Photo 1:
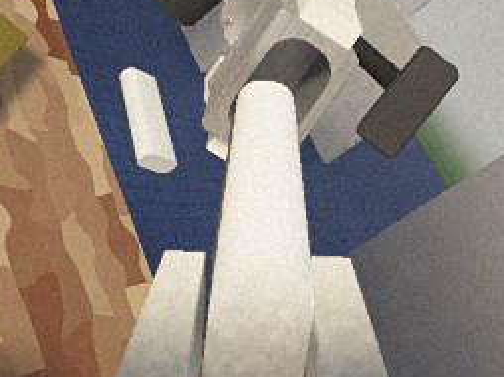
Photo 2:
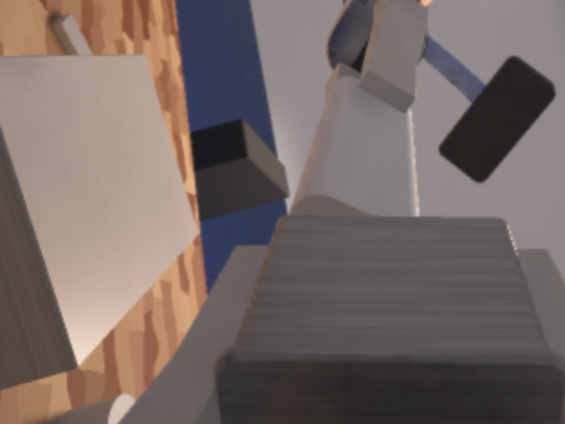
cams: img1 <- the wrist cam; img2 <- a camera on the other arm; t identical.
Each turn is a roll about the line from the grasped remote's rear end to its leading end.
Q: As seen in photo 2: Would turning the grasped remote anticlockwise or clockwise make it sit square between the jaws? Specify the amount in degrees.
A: Clockwise, 4 degrees

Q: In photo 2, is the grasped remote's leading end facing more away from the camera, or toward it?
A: Toward
